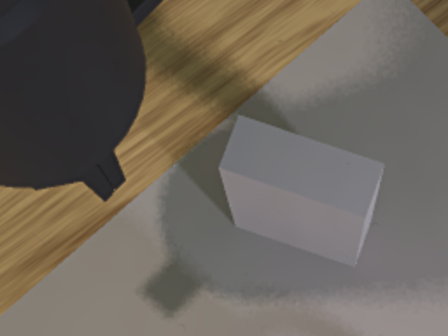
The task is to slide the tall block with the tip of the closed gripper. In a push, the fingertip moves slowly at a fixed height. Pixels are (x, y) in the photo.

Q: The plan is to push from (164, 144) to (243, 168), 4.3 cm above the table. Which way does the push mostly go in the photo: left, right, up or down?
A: right

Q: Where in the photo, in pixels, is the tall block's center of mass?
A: (302, 198)

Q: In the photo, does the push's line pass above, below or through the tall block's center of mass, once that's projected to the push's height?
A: Through it

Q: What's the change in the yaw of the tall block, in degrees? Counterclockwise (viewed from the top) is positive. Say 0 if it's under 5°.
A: 0
